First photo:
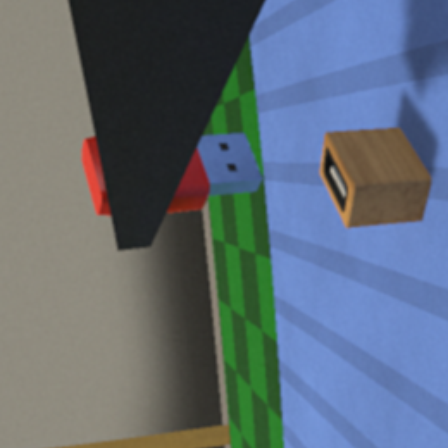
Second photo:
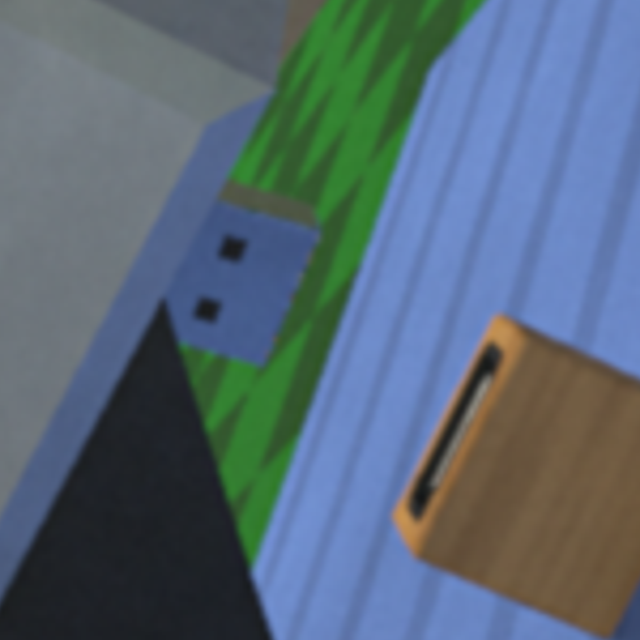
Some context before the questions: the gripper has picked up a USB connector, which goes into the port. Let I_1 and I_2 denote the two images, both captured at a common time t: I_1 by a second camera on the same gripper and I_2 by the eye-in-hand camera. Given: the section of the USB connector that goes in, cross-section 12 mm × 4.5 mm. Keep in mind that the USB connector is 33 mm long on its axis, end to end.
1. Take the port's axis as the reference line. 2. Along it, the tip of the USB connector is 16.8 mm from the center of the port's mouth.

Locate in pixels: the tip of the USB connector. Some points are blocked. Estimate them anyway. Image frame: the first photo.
x=250, y=161
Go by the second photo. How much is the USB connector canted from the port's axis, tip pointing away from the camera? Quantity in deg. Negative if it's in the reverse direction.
+6
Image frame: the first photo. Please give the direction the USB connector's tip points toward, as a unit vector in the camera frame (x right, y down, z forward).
[0.96, -0.15, 0.24]
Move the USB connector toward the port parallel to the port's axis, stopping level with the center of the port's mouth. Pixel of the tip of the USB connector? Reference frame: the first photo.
x=329, y=155
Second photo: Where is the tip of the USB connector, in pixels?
x=289, y=286
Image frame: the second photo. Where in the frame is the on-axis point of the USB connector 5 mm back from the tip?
x=226, y=268
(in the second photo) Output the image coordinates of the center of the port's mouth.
x=454, y=430
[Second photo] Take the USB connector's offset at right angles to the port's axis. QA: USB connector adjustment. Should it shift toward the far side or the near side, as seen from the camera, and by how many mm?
Far side, 3.1 mm
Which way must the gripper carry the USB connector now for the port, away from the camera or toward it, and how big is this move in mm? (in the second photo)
Away from the camera, 3.1 mm.
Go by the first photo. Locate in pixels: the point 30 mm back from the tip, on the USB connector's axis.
x=108, y=174
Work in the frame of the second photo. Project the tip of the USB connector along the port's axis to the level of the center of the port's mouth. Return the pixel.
x=489, y=381
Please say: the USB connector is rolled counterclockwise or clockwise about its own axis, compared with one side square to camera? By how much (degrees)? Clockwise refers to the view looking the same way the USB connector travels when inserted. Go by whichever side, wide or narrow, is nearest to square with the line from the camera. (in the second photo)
Clockwise, 25°
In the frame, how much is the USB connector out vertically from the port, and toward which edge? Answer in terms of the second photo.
4.6 mm, toward the top edge
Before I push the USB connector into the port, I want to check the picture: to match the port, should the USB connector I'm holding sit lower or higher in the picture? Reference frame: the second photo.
lower
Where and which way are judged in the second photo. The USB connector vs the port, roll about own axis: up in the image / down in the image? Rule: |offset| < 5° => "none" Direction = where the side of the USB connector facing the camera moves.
Down
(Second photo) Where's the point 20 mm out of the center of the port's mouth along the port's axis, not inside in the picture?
x=220, y=321
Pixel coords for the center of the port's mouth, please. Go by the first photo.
x=335, y=179
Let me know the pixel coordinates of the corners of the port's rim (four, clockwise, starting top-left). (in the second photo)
x=485, y=351, x=497, y=364, x=422, y=511, x=412, y=494
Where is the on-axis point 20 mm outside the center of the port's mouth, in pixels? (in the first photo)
x=240, y=187
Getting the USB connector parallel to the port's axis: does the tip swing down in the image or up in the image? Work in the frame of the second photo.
Down
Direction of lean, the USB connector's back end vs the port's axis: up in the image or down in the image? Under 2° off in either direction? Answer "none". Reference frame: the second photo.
Down
